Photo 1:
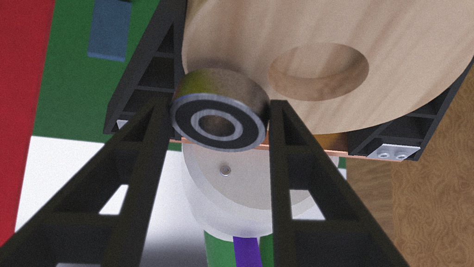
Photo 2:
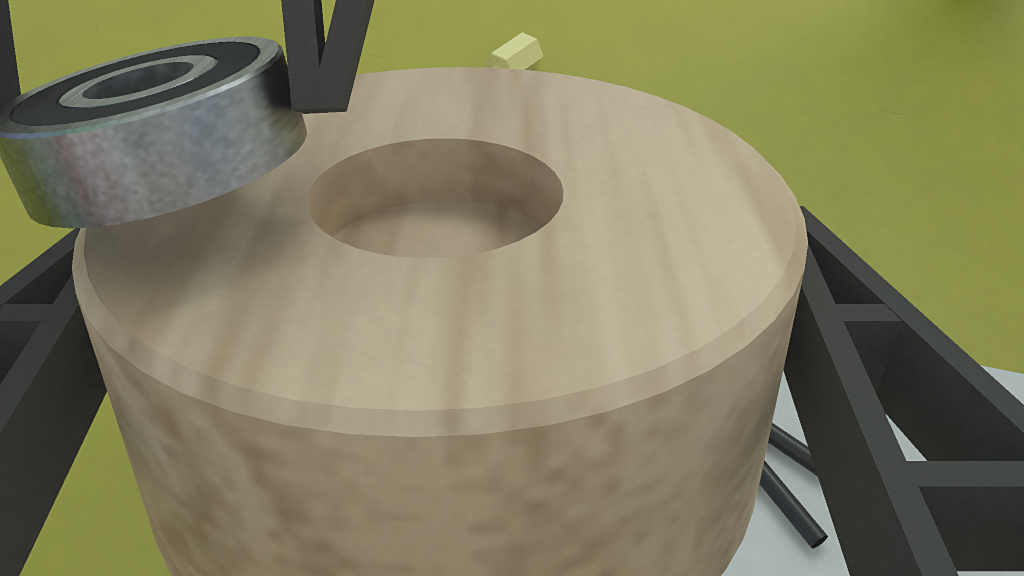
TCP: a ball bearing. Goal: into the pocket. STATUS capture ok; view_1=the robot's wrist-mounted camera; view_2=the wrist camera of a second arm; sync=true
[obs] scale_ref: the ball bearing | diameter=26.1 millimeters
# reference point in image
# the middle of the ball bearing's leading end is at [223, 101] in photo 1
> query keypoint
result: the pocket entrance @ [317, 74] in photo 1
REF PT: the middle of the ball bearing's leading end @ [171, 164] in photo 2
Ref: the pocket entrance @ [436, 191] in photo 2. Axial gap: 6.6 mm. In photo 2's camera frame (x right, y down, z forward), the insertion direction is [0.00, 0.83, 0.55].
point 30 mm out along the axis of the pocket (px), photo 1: [324, 180]
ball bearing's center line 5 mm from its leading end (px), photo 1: [219, 116]
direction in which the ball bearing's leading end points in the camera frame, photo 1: [0.19, -0.82, 0.53]
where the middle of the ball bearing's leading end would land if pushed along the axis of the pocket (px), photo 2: [185, 225]
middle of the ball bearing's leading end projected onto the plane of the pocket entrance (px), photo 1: [224, 80]
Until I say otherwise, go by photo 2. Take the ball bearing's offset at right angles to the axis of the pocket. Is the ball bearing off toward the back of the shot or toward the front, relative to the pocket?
Toward the front
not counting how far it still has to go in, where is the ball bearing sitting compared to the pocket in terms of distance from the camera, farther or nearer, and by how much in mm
nearer, 1.1 mm
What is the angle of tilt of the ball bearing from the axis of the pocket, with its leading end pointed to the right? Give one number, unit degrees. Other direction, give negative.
8.7
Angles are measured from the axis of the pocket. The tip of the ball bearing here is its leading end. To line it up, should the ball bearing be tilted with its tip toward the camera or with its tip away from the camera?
Tilt it 6.3° with its tip away from the camera.
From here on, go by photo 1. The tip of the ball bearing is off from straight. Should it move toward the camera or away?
toward
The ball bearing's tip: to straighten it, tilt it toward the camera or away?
Toward, by 6.0°.
